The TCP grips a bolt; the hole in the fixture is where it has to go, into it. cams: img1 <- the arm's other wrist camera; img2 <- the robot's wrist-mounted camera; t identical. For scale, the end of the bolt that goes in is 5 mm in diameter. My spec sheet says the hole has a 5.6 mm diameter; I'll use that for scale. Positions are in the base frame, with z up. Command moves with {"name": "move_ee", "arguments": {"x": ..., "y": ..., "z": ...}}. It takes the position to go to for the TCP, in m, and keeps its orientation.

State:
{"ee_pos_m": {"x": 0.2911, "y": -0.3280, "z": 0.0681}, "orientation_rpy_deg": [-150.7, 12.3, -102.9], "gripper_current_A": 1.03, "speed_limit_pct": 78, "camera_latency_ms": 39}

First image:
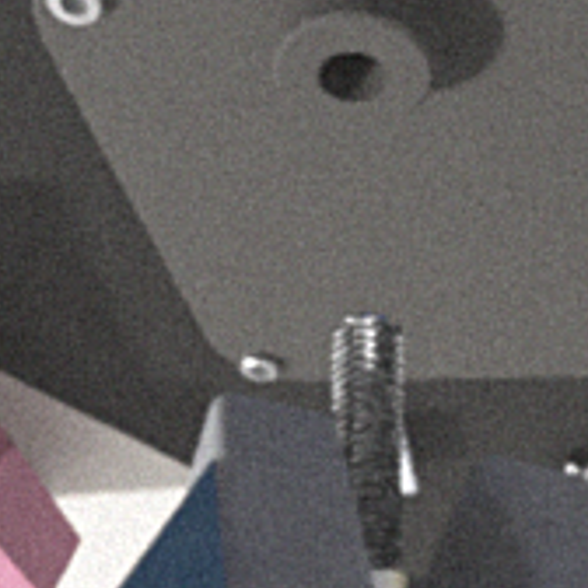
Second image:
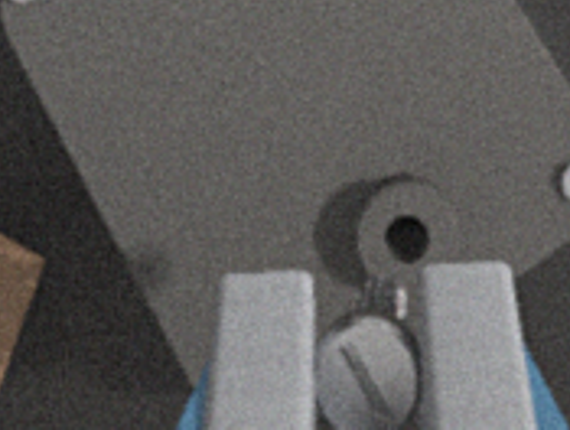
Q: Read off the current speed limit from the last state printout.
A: 78%
